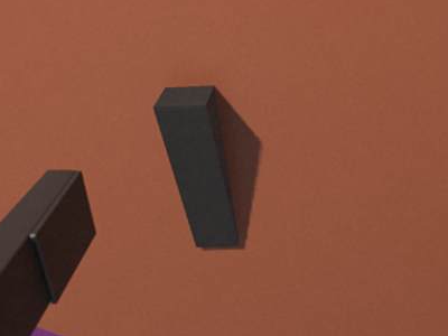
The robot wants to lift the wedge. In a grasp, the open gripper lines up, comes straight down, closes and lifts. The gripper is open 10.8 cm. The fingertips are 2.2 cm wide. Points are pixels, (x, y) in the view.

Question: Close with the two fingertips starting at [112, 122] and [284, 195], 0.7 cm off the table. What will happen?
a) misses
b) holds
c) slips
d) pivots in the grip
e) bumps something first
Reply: b
